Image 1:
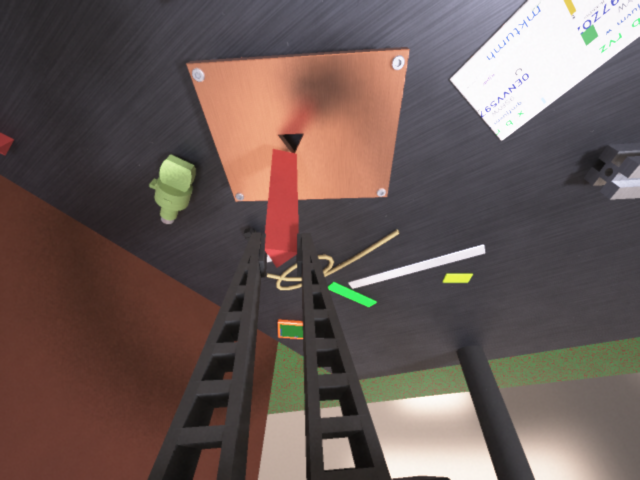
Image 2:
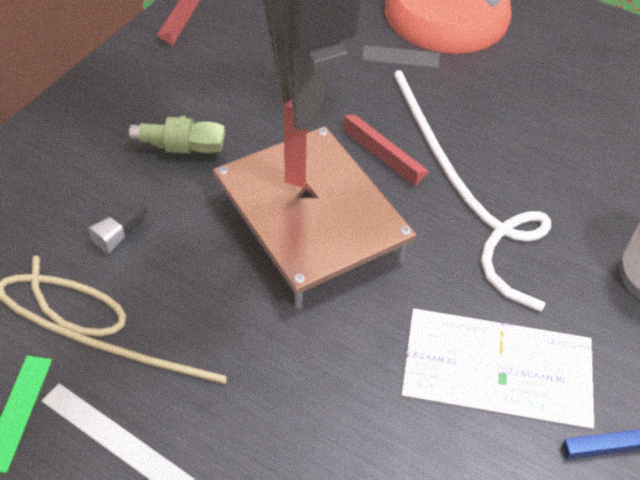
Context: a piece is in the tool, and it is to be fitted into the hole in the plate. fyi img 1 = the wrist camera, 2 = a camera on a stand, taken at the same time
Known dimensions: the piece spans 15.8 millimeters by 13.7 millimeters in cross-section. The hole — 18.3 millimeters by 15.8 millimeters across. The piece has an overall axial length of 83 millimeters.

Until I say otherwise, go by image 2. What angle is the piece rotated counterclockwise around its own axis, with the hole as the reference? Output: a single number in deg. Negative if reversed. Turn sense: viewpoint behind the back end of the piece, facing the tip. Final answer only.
-19
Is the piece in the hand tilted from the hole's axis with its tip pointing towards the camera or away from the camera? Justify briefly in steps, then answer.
If it were straight, the piece would be seen about 43° from end-on
It's seen about 36° from end-on
Its back end leans 43 - 36 = 7° towards the camera, so its tip points away from the camera
So: Away
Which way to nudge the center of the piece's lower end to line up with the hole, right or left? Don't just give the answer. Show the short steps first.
Tip at (297, 180), hole at (306, 193)
Gap along the axis ≈ 11.1 mm
Pushed straight in, it lands at (296, 191)
Its miss has a component of 10.0 px left
Scale that way ≈ 1.39 px/mm
Offset = 10.0 / 1.39 = 7.2 mm
So: Right
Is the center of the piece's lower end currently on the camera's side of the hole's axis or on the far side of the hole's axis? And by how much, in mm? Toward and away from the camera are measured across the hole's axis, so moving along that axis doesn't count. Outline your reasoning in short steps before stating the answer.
Image 2: tip at (297, 180), hole at (306, 193)
Image 1: tip at (283, 157), hole at (291, 141)
Let g be the gap along the axis, d the offset away from image 2's camera, and s the offset to the right in image 2
s ≈ -7.2 mm
In image 2 it looks 8.4 mm out along the axis: 0.67 g + 0.74 d + 0.01 s = 8.4
In image 1 it looks -2.7 mm across the axis (right is positive): -0.98 d + 0.18 s = -2.7
Solving: g = 11.1 mm, d = 1.4 mm
So: 1.4 mm to the far side
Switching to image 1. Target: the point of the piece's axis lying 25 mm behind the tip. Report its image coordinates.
(282, 180)
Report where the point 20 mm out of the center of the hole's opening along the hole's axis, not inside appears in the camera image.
(288, 156)
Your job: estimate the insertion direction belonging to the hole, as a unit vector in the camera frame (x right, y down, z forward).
[0.03, -0.71, 0.70]
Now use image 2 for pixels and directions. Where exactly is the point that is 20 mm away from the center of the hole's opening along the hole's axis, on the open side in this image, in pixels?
(307, 173)
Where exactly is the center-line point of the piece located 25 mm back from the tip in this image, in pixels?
(297, 159)
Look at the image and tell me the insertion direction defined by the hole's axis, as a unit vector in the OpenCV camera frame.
[-0.04, 0.63, 0.78]
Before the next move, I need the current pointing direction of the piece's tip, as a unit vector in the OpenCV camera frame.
[-0.03, 0.53, 0.85]
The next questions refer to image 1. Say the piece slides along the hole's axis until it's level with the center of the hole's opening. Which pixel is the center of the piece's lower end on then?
(285, 149)
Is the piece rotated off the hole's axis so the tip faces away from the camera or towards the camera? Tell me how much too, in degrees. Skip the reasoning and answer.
2° towards
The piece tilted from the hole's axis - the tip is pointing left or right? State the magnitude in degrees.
7° left
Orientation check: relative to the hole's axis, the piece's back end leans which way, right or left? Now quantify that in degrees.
7° right
